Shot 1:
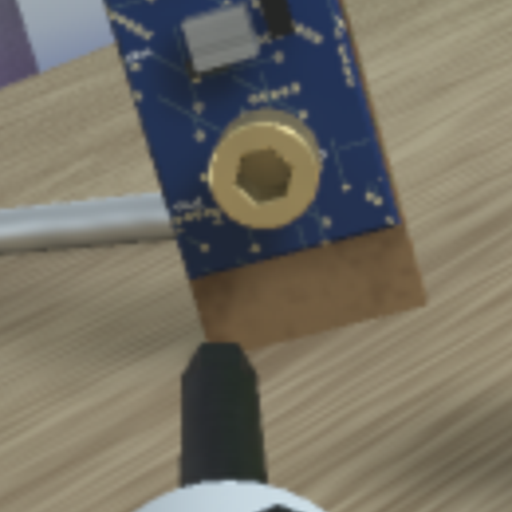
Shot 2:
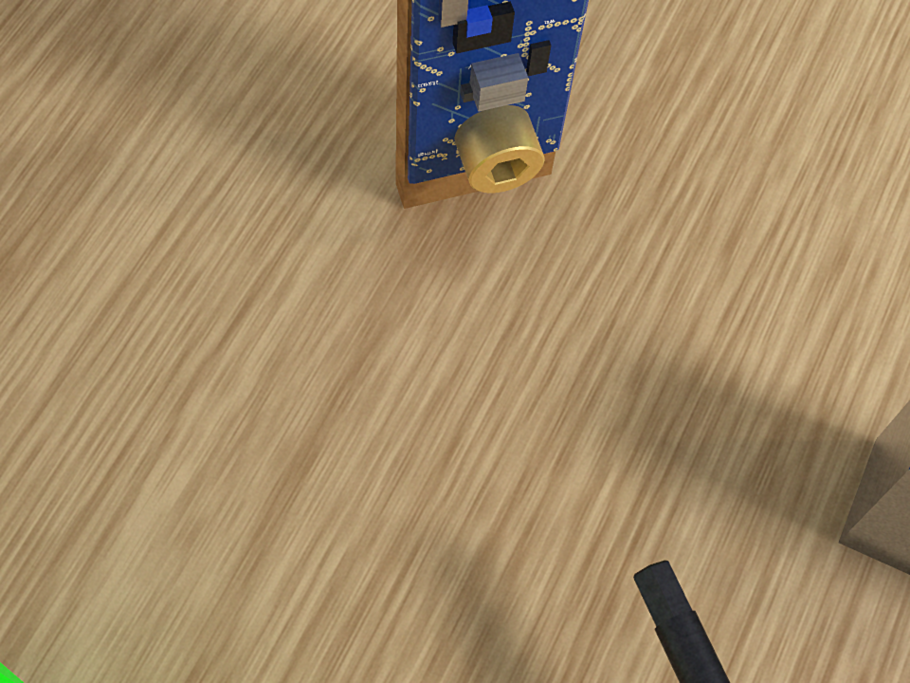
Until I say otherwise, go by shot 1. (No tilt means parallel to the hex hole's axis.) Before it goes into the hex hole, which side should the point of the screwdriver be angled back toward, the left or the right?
It should be angled back toward the right.
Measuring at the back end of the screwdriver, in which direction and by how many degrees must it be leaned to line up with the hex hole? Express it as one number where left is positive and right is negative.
+5°
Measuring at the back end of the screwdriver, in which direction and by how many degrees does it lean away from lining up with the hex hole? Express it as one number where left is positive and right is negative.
-5°
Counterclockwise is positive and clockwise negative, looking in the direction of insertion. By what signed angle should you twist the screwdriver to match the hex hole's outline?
+16°
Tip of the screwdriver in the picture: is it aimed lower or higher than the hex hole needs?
lower
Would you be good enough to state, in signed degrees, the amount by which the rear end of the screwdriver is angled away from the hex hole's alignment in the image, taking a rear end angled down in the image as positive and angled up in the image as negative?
-2°
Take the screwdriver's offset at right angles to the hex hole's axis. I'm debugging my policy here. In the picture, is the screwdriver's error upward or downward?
Downward
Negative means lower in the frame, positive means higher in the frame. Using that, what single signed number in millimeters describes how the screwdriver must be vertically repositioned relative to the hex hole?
+1 mm
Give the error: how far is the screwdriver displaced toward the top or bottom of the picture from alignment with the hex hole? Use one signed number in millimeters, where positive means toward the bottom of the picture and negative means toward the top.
+1 mm
